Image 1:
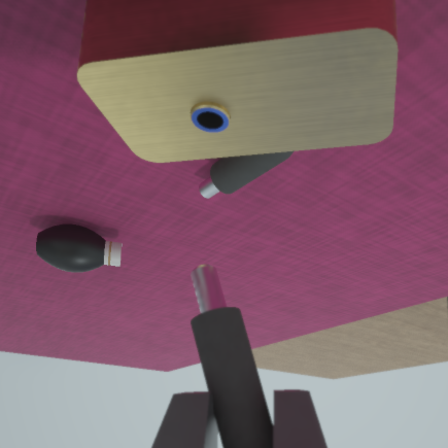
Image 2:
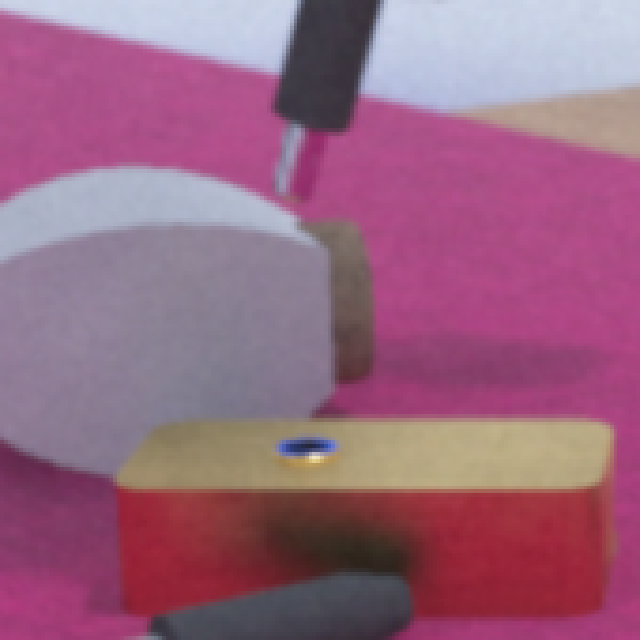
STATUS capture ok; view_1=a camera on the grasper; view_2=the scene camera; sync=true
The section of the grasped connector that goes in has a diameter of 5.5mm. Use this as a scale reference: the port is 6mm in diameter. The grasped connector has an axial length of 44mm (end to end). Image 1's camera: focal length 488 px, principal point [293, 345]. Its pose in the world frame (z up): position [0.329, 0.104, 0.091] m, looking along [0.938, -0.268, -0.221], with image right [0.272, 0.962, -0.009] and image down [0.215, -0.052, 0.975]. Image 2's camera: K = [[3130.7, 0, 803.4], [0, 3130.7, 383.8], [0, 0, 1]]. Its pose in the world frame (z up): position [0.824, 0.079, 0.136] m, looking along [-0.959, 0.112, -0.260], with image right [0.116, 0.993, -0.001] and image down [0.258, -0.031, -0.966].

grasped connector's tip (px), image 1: [202, 268]
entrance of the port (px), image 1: [210, 120]
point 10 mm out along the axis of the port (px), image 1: [208, 160]
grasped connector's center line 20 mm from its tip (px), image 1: [226, 358]
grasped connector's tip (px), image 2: [290, 196]
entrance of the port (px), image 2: [306, 447]
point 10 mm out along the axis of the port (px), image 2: [303, 375]
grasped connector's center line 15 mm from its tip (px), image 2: [318, 89]
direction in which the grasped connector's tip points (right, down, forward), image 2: [-0.29, 0.91, 0.30]
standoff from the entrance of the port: 34.5 mm
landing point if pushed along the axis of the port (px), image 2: [301, 450]
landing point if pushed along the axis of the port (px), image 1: [210, 124]
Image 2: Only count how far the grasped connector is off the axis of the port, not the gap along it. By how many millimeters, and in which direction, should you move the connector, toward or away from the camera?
1.1 mm away from the camera
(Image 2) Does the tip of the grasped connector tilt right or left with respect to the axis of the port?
left
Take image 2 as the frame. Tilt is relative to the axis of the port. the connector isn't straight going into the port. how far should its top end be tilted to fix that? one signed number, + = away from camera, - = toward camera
+6°
